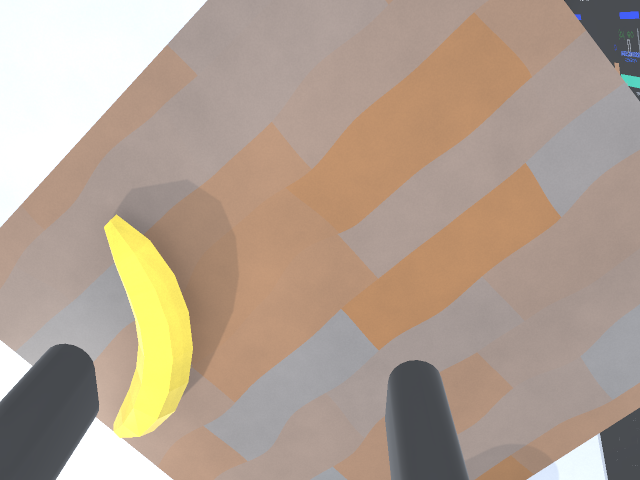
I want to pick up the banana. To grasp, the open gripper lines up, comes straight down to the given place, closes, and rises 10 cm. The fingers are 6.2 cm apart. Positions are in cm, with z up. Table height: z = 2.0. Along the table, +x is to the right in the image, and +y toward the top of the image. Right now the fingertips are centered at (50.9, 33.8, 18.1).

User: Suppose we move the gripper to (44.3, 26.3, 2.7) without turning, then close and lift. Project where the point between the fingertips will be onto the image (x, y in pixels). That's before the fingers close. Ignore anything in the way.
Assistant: (170, 335)

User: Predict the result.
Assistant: It's held firmly, and lifts cleanly.

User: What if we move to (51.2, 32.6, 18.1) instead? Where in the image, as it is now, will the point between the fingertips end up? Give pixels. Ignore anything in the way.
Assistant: (257, 438)

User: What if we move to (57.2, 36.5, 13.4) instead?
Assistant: (497, 210)
